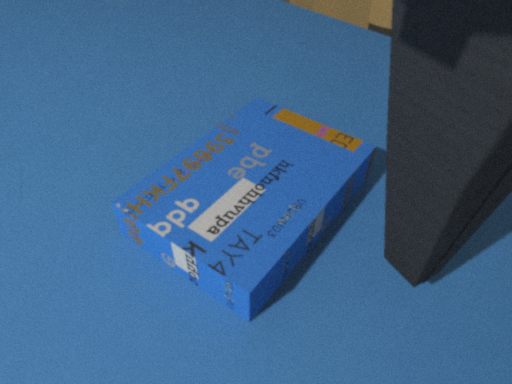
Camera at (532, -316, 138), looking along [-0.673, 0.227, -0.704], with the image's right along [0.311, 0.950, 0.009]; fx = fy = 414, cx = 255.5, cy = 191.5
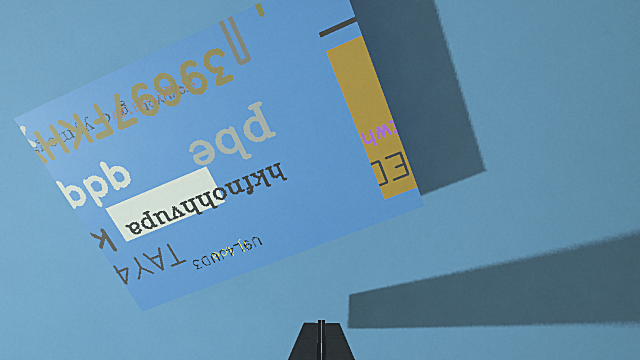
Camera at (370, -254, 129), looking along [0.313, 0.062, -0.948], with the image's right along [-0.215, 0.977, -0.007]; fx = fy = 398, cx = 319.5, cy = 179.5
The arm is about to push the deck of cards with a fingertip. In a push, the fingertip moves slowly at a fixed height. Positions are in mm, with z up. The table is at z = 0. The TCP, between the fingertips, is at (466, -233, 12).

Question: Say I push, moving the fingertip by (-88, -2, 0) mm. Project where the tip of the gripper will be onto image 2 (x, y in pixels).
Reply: (381, 91)

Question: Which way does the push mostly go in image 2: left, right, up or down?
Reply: up

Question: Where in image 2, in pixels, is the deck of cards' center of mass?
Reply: (232, 154)

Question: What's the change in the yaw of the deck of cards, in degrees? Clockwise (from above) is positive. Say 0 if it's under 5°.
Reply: -36

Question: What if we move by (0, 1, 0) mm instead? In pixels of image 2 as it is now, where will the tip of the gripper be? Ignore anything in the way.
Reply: (323, 337)

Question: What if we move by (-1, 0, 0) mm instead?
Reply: (322, 335)
